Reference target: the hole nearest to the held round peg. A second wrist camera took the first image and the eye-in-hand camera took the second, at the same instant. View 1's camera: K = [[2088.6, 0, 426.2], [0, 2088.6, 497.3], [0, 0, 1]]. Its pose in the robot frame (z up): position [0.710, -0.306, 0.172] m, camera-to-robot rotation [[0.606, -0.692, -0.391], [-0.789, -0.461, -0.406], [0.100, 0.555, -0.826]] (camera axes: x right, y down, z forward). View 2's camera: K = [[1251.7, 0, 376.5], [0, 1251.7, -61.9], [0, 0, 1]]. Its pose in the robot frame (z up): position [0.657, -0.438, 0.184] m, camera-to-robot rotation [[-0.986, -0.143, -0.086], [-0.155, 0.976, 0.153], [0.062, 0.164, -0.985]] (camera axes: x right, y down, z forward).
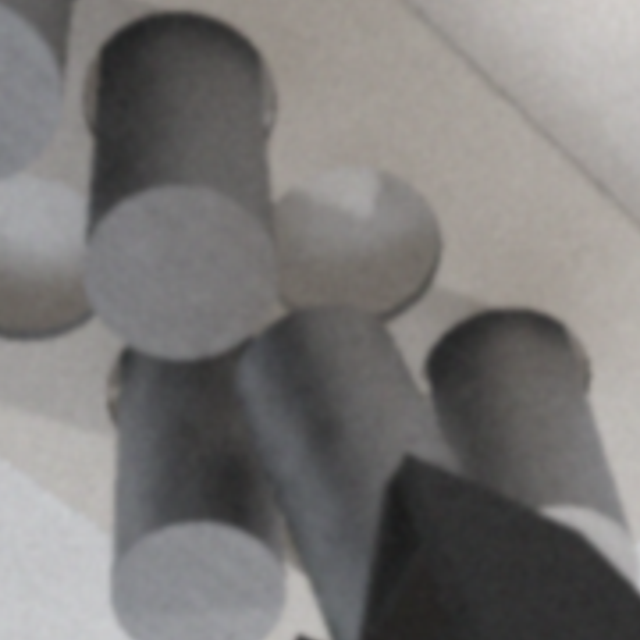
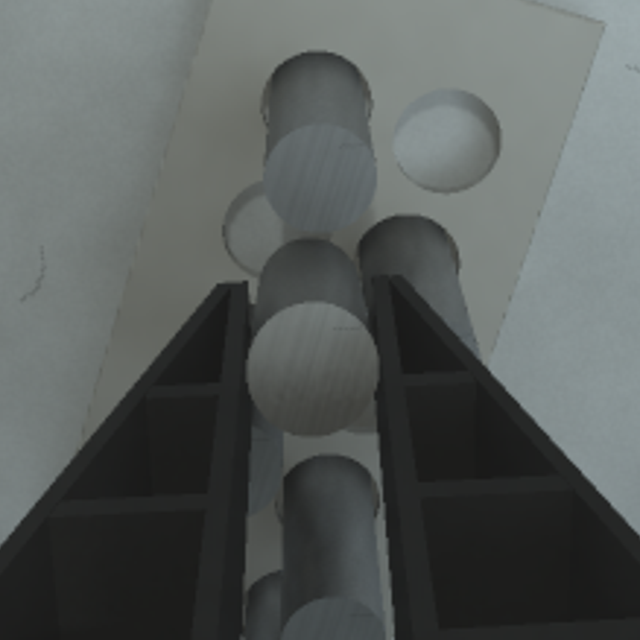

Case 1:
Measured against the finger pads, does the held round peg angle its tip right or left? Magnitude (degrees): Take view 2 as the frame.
1 degree left

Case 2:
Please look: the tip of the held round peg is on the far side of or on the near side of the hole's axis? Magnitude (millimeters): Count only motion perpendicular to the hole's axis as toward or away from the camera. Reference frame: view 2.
1.9 mm to the far side

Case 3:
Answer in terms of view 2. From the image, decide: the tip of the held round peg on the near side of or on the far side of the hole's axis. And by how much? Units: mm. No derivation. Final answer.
1.9 mm to the far side

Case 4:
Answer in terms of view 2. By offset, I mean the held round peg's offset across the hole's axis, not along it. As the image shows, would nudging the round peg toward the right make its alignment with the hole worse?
Yes

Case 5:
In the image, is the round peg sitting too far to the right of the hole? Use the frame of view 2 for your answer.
Yes

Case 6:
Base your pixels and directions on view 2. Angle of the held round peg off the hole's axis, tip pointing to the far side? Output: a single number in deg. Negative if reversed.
13

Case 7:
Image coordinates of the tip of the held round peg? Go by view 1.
[317, 374]

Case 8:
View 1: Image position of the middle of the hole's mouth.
[350, 250]

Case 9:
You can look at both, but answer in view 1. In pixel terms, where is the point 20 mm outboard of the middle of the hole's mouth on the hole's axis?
[368, 365]

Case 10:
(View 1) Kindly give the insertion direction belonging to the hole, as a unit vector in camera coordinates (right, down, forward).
[-0.10, -0.55, 0.83]

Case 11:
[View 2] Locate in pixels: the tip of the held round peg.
[309, 289]

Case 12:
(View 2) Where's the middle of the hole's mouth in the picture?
[277, 230]

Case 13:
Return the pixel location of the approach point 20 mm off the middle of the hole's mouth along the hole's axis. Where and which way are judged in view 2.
[274, 290]

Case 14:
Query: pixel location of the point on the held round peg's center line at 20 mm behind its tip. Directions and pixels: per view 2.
[310, 325]

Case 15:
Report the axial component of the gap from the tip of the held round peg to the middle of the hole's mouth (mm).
15.8

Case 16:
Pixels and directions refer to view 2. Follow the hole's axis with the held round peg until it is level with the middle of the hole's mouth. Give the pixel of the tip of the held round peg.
[308, 242]

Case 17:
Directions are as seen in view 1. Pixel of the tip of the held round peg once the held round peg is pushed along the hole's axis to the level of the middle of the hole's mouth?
[307, 283]

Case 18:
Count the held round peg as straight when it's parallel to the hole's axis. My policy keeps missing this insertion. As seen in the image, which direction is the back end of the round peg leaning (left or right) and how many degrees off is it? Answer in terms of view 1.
Right, 11 degrees

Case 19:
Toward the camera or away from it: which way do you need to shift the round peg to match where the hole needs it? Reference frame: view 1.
Toward

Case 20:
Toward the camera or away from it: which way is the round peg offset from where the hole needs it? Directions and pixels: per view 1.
Away
